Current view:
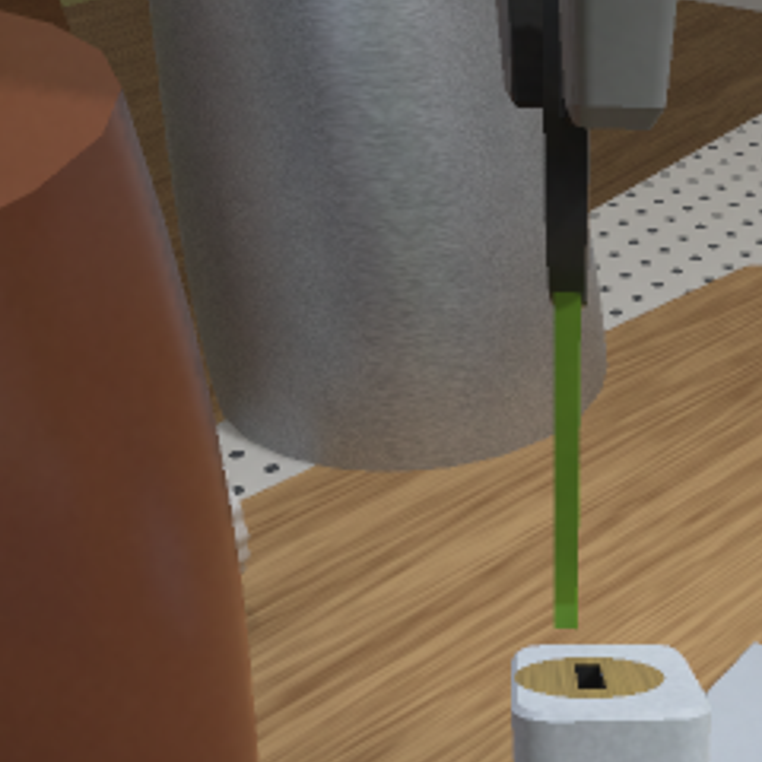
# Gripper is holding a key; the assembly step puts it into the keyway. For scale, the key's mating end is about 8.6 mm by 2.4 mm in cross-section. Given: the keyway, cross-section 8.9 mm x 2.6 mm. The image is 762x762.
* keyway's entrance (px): (589, 676)
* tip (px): (566, 626)
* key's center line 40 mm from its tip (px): (569, 160)
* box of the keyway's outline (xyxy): [573, 664, 606, 689]
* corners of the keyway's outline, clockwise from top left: (573, 664), (599, 664), (606, 689), (578, 689)
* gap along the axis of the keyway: 2 mm
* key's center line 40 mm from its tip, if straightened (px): (556, 156)
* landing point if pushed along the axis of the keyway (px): (566, 644)
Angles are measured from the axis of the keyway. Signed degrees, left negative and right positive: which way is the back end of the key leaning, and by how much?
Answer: +2°
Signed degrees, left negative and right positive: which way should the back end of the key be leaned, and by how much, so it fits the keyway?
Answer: -2°
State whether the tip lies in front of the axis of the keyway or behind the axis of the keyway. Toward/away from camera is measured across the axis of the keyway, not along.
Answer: behind
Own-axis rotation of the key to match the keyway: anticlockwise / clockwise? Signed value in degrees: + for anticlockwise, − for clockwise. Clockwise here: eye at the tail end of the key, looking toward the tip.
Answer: +4
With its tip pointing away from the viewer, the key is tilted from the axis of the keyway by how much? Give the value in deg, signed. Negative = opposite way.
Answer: -2
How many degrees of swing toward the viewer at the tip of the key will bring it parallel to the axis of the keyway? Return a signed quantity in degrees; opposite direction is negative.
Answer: -2
